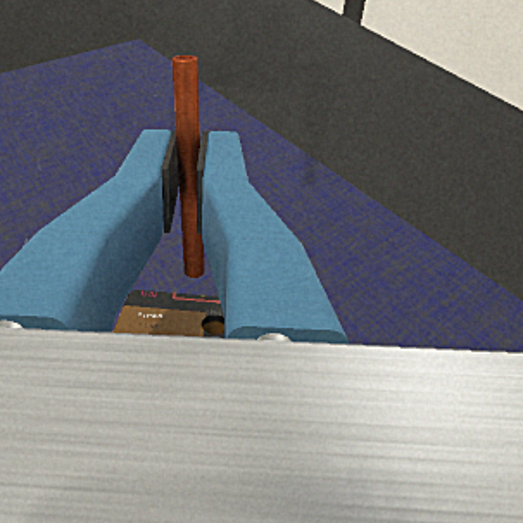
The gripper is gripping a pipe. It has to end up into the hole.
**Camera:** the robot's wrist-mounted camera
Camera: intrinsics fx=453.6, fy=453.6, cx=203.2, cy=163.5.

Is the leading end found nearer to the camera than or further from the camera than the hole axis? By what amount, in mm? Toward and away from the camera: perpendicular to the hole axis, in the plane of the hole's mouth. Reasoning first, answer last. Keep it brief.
Leading end at [194, 271], hole at [215, 323]
Gap along the axis ≈ 10.9 mm
Pushed straight in, it lands at [194, 297]
Its miss has a component of 25.1 px further from the camera
Scale that way ≈ 2.1 px/mm
Offset = 25.1 / 2.1 = 12.0 mm
Answer: 12.0 mm further
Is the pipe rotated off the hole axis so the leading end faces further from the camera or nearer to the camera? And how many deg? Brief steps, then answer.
If it were straight, the pipe would be seen about 54° from end-on
It's seen about 51° from end-on
Its tail end leans 54 - 51 = 3° nearer to the camera, so its leading end points further from the camera
Answer: 3 degrees further
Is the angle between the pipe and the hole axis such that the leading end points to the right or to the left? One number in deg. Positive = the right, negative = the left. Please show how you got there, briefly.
Leading end at [194, 271]
50 mm back along its center line: [187, 129]
If it were straight, that would be at [194, 127]
The difference has a component of 6.7 px to the left
At about 3.51 px/mm, that's 6.7 / 3.51 = 1.9 mm
Its tail end leans asin(1.9 / 50) = 2° that way, so its leading end points to the right
Answer: 2
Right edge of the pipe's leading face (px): [204, 271]
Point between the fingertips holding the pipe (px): [190, 161]
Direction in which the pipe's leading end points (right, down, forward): [0.03, 0.90, 0.43]
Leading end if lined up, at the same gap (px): [215, 295]
